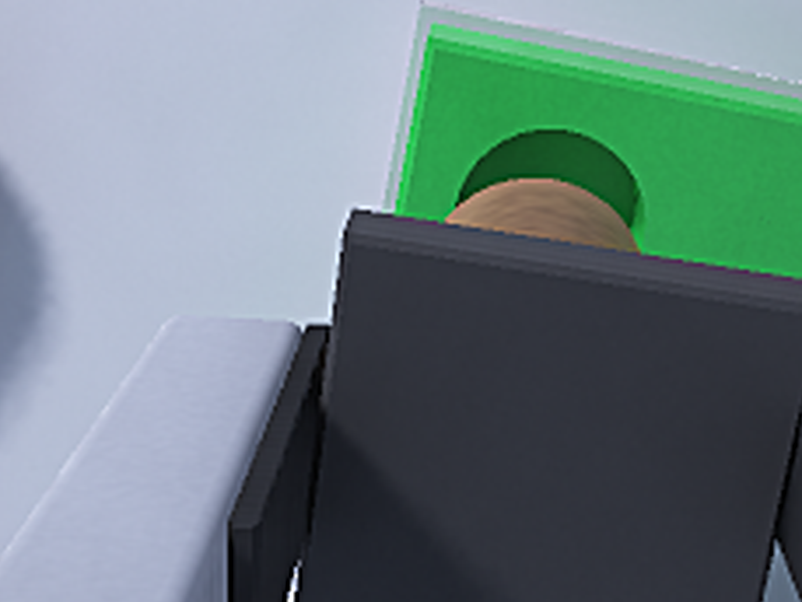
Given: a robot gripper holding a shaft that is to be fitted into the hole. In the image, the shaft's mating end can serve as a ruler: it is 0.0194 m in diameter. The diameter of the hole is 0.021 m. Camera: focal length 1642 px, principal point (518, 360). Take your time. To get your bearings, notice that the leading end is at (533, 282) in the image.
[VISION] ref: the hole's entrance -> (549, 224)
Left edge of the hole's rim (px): (453, 224)
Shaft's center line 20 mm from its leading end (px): (537, 351)
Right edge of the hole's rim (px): (645, 224)
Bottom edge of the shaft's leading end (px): (532, 366)

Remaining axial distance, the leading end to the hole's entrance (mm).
Unclear when looking along the axis: about 25 to 44 mm. A look from the side would help.
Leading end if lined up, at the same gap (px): (561, 318)
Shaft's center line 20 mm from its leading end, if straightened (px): (537, 351)
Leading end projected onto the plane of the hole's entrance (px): (527, 194)

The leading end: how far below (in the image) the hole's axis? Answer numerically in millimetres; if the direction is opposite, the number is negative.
-3

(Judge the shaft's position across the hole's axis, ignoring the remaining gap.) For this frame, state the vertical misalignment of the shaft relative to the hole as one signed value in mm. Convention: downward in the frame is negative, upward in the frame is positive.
+3 mm

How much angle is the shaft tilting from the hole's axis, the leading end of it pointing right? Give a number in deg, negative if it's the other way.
0

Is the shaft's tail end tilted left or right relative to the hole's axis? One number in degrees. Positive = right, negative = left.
0
